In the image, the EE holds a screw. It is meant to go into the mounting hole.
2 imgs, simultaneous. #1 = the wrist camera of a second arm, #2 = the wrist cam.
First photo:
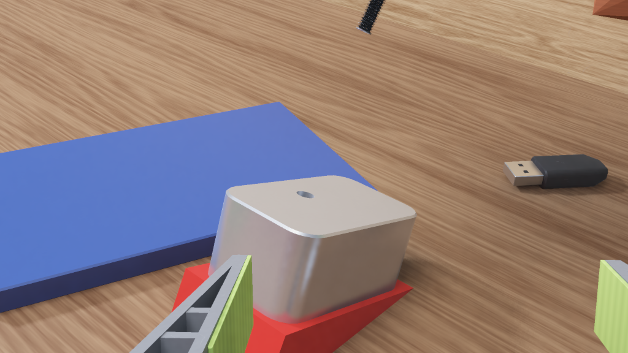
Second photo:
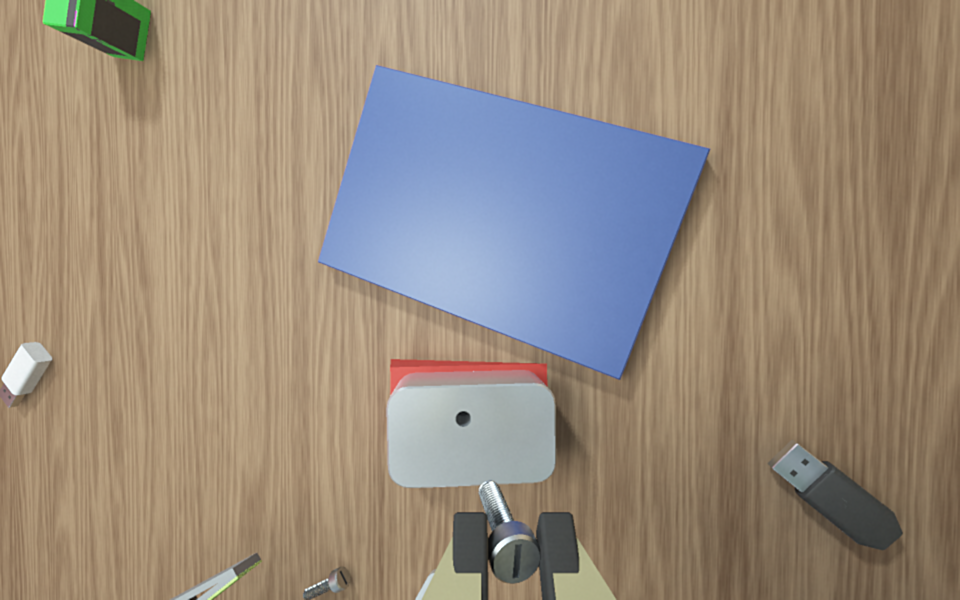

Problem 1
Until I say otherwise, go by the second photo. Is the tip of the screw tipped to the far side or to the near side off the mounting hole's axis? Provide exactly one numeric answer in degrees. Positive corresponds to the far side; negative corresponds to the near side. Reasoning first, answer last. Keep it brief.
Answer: Tip at (489, 490)
20 mm back along its center line: (512, 550)
If it were straight, that would be at (497, 540)
The difference has a component of 13.2 px to the far side
At about 5.39 px/mm, that's 13.2 / 5.39 = 2.4 mm
Its tail end leans asin(2.4 / 20) = 7° that way, so its tip points to the near side
Answer: -7

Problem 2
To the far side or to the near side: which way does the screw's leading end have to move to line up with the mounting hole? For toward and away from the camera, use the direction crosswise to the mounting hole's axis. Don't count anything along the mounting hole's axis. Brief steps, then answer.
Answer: The second photo: tip at (489, 490), mounting hole at (463, 418)
The first photo: tip at (363, 31), mounting hole at (305, 194)
Let g be the gap along the axis, d the offset away from the second photo's camera, and s the offset to the right in the second photo
s ≈ 4.8 mm
In the second photo it looks 16.0 mm out along the axis: 0.29 g + 0.96 d - 0.05 s = 16.0
In the first photo it looks 48.1 mm out along the axis: 0.95 g - 0.16 d + 0.26 s = 48.1
Solving: g = 49.6 mm, d = 1.9 mm
Answer: near side

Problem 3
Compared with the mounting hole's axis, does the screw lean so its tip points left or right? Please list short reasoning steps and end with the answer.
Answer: Tip at (489, 490)
20 mm back along its center line: (512, 550)
If it were straight, that would be at (497, 540)
The difference has a component of 14.5 px right
At about 5.48 px/mm, that's 14.5 / 5.48 = 2.6 mm
Its tail end leans asin(2.6 / 20) = 7° that way, so its tip points left
Answer: left

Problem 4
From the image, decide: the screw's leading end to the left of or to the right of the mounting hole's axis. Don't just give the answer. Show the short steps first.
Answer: Tip at (489, 490), mounting hole at (463, 418)
Gap along the axis ≈ 49.6 mm
Pushed straight in, it lands at (478, 423)
Its miss has a component of 14.1 px right
Scale that way ≈ 2.94 px/mm
Offset = 14.1 / 2.94 = 4.8 mm
Answer: right
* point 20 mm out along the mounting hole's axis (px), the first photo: (322, 130)
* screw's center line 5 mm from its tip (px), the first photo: (371, 14)
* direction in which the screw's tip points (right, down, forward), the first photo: [-0.41, 0.89, 0.23]
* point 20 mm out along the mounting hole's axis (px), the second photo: (464, 439)
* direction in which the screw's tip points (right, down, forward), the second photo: [-0.20, -0.13, 0.97]
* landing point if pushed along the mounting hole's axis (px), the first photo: (320, 195)

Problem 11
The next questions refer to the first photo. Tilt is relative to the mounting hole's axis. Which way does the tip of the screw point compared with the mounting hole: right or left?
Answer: Left
